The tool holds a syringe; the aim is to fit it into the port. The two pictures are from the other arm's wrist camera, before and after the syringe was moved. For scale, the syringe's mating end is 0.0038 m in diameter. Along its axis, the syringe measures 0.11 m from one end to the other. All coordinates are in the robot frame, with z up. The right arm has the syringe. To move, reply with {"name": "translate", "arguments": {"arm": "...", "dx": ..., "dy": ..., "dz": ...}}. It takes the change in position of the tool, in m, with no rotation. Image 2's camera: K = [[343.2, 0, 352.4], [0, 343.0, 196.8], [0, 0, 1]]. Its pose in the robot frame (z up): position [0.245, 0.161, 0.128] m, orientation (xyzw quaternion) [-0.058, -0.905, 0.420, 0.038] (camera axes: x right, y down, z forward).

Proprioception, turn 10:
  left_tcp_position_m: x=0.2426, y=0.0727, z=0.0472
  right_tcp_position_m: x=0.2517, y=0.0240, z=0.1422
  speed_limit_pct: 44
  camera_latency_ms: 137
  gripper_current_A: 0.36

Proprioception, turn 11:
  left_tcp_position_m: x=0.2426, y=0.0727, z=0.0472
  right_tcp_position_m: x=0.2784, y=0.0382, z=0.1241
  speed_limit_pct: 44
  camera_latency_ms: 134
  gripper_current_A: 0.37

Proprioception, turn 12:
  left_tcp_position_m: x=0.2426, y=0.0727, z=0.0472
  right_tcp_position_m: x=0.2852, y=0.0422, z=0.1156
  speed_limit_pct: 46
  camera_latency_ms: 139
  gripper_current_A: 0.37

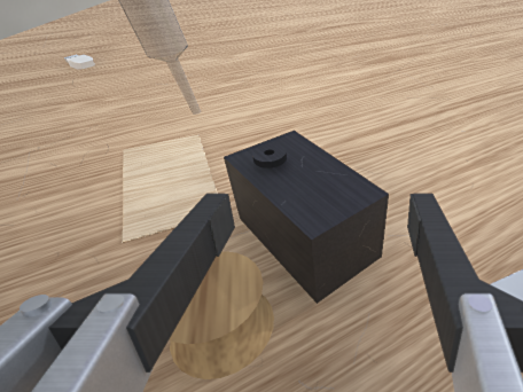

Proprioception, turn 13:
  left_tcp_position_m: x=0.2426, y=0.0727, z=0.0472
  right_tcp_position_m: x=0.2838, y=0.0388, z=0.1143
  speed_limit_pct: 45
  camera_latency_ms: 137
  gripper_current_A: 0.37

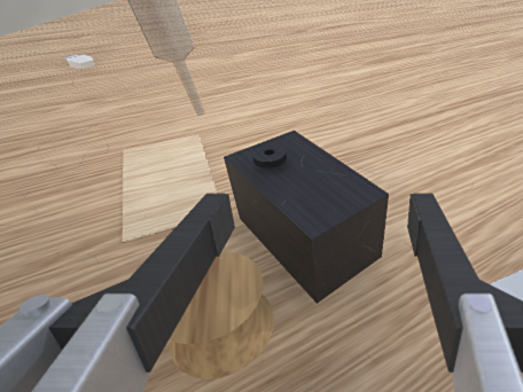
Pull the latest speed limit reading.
45%

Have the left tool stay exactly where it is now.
{"name": "translate", "arguments": {"arm": "left", "dx": 0.0000, "dy": 0.0000, "dz": 0.0000}}

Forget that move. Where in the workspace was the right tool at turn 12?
x=0.2852, y=0.0422, z=0.1156

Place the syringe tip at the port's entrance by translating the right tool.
{"name": "translate", "arguments": {"arm": "right", "dx": -0.0196, "dy": -0.0150, "dz": -0.0274}}
